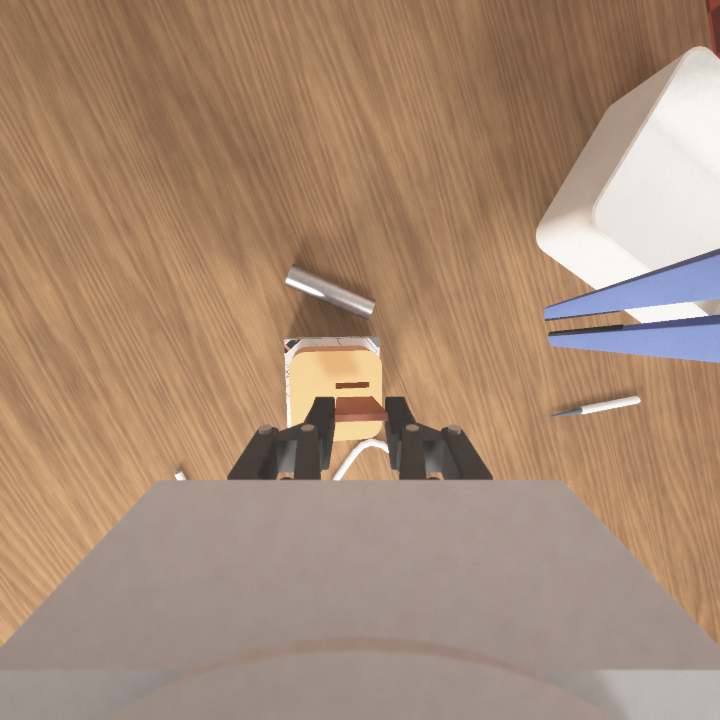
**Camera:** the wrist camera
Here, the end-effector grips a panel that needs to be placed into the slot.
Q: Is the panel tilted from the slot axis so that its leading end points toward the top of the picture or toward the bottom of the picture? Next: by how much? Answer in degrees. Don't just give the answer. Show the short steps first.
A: Leading end at (354, 399)
50 mm back along its center line: (359, 411)
If it were straight, that would be at (367, 426)
The difference has a component of 15.0 px toward the top of the picture
At about 2.1 px/mm, that's 15.0 / 2.1 = 7.1 mm
Its back end leans asin(7.1 / 50) = 8° that way, so its leading end points toward the bottom of the picture
=> Down, 8°

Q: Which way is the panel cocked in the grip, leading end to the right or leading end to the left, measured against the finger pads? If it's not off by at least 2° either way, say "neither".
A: Left

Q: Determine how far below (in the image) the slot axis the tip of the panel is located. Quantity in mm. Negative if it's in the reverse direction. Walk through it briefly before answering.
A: Leading end at (354, 399), slot at (352, 385)
Gap along the axis ≈ 17.6 mm
Pushed straight in, it lands at (351, 392)
Its miss has a component of 7.1 px toward the bottom of the picture
Scale that way ≈ 1.47 px/mm
Offset = 7.1 / 1.47 = 4.8 mm
=> 4.8

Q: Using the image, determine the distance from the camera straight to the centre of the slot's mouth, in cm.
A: 21.7 cm

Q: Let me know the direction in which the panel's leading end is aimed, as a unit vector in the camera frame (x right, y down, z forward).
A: [-0.06, 0.01, 1.00]

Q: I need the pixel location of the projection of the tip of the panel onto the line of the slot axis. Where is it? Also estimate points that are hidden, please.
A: (356, 391)
